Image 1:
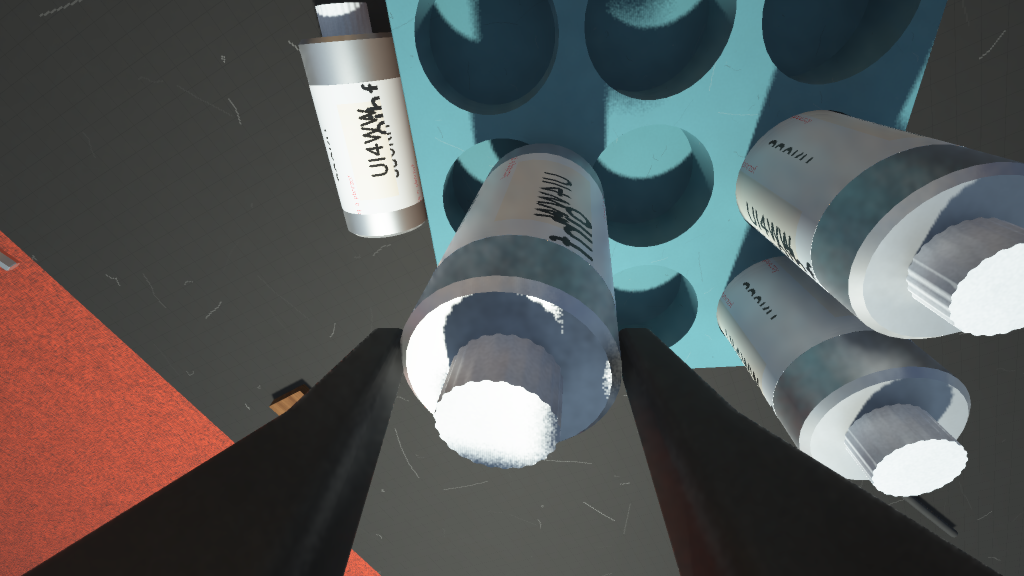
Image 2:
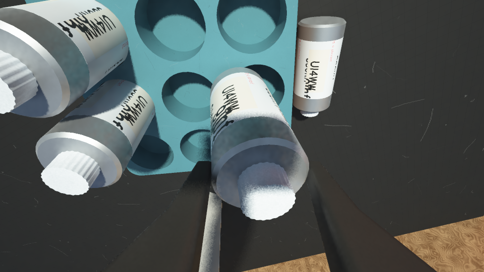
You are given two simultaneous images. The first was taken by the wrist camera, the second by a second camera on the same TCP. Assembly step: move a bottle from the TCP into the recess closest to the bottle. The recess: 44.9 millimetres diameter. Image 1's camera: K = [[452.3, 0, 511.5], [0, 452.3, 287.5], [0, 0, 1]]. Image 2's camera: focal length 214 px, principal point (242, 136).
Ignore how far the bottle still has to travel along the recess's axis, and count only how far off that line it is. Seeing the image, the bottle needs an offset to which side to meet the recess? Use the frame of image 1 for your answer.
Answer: The left

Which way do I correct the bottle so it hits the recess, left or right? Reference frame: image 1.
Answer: left

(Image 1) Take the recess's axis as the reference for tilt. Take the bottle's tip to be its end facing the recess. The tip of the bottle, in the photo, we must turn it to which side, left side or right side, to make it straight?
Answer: left

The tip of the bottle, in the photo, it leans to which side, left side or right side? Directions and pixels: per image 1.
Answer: right

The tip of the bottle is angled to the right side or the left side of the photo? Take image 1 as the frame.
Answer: It is angled to the right side.

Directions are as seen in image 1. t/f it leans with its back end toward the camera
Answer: false

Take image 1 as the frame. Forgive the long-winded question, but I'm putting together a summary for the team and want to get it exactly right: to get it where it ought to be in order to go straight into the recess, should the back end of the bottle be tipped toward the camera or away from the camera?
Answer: Toward
